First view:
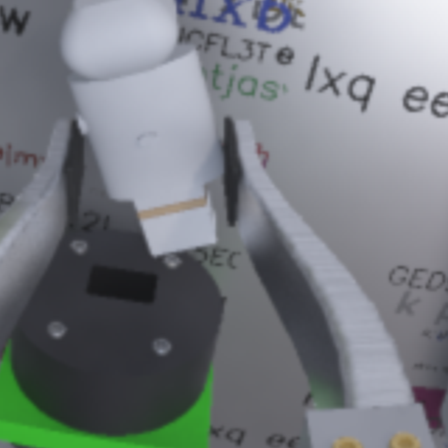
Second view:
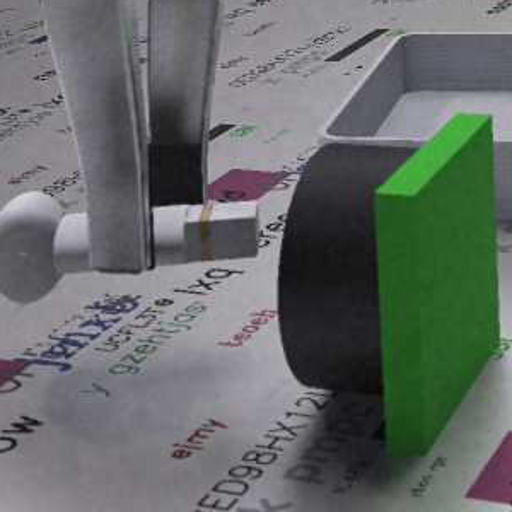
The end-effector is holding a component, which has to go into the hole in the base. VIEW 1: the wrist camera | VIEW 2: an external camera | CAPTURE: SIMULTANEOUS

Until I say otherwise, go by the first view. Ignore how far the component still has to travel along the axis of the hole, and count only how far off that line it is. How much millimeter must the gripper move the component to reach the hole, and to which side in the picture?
15.2 mm to the left
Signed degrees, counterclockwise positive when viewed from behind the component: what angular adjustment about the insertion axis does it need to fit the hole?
-5
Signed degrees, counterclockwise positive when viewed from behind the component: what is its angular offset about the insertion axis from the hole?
+5
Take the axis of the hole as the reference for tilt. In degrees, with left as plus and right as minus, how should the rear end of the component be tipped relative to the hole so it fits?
-22°
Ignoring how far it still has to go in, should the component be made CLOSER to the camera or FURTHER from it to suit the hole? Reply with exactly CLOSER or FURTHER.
FURTHER
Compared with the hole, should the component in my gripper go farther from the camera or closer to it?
It should go farther from the camera.
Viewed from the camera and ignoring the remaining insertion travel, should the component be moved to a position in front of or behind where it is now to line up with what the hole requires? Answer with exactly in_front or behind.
behind
